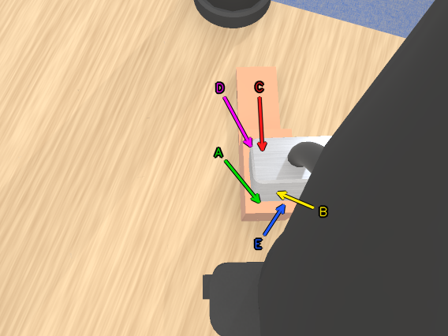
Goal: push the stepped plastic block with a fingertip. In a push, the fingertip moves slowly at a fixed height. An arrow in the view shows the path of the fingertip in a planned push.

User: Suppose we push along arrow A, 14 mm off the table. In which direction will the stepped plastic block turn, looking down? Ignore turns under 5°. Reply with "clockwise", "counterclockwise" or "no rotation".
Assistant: counterclockwise

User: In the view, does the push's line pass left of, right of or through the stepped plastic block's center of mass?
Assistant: Left of it

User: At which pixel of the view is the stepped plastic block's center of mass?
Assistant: (263, 163)

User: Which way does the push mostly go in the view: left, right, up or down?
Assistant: down

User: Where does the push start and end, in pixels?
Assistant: From (225, 161) to (258, 201)
